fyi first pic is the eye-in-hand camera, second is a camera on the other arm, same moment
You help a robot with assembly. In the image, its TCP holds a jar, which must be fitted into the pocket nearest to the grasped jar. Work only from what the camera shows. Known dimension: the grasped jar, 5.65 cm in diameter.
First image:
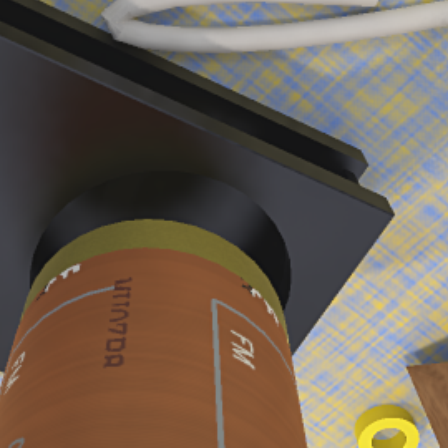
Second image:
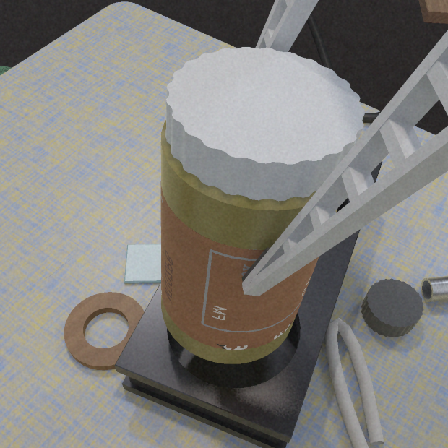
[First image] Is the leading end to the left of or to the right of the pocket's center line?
Left
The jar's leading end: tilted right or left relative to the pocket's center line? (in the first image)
Right
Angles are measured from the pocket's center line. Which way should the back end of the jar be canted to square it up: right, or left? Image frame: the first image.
It should be canted right.
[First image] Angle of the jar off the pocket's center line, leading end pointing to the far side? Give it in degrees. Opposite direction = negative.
+4.9
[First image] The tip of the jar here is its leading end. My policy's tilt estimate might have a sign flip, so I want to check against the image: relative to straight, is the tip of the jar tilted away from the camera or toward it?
The tip is tilted away from the camera.
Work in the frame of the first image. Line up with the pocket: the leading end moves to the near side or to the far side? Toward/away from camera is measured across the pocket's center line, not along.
Near side
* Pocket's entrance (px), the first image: [160, 284]
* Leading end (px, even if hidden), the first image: [153, 331]
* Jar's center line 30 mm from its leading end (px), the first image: [147, 429]
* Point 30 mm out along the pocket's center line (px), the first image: [168, 379]
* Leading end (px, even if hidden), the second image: [227, 307]
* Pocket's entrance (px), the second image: [233, 324]
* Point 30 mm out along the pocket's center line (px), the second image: [236, 289]
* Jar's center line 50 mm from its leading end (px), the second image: [242, 226]
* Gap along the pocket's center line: 12 mm
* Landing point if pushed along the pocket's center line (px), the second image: [226, 320]
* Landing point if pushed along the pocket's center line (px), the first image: [150, 295]
